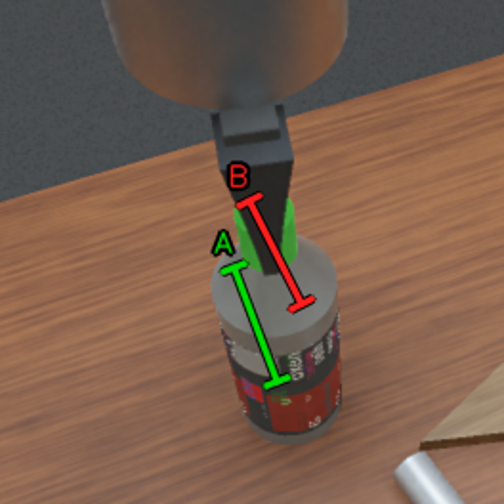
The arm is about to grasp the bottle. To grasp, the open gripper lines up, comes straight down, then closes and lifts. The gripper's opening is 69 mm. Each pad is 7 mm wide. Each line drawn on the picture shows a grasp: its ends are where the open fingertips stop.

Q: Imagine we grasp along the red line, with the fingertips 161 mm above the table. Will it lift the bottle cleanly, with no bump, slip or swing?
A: Yes.
